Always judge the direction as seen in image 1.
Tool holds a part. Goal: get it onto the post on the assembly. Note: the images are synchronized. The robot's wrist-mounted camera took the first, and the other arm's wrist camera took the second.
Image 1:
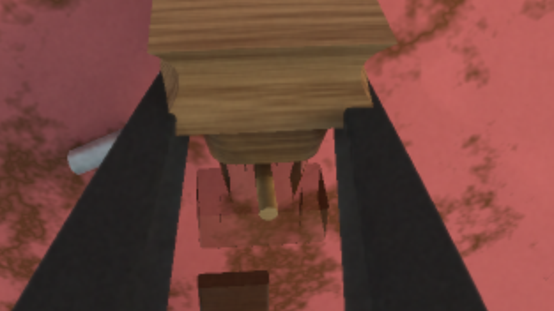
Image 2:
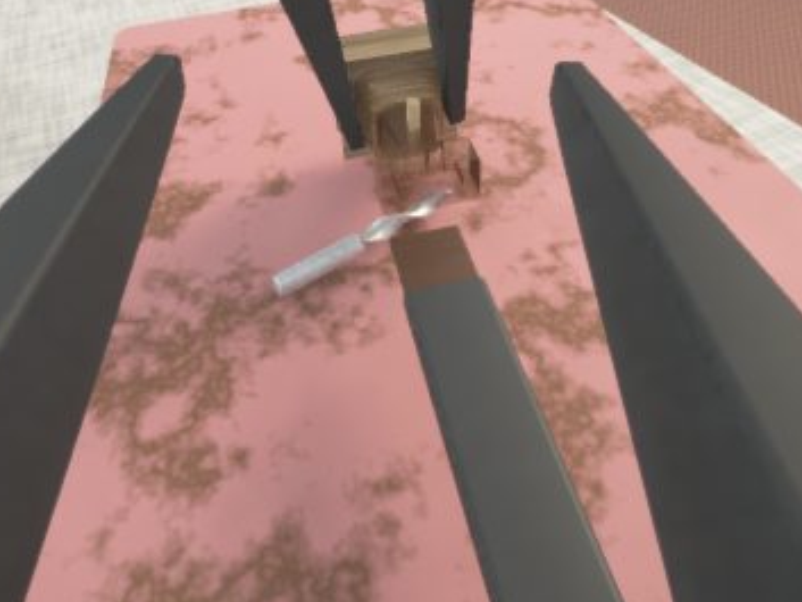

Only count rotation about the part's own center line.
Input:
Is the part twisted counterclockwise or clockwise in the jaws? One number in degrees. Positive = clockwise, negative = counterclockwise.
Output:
-6
